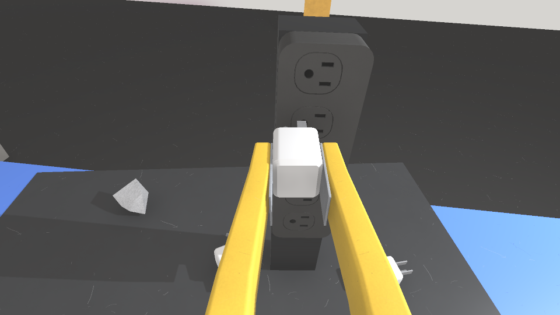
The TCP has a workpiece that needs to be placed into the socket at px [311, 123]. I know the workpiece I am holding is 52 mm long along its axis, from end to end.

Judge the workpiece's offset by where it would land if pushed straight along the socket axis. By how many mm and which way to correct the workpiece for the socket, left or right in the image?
13 mm right
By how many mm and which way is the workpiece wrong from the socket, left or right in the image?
13 mm left
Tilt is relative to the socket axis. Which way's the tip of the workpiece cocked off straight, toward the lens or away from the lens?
Toward
